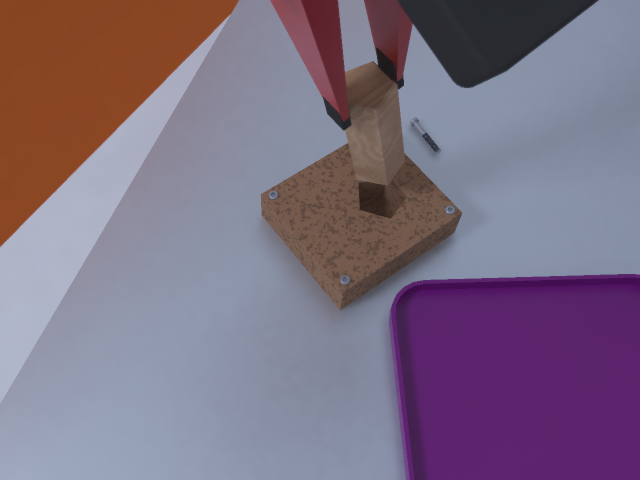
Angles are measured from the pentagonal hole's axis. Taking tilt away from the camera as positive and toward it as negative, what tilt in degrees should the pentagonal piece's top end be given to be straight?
+9.3°
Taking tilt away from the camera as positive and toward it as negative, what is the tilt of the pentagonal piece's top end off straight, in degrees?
-9.3°
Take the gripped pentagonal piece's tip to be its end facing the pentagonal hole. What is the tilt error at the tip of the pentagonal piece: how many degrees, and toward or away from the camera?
9.3° away from the camera
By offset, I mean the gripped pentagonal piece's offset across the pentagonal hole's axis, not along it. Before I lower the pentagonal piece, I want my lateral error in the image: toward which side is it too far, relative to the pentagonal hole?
The left.
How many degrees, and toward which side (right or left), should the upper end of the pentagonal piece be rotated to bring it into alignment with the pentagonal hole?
9.8° to the right
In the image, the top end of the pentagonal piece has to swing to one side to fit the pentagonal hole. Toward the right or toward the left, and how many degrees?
Toward the right, 9.8°
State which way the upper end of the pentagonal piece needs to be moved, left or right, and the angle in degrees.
Right, 9.8 degrees
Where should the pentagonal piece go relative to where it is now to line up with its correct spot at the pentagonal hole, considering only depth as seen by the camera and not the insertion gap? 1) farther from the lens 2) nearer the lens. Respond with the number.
2
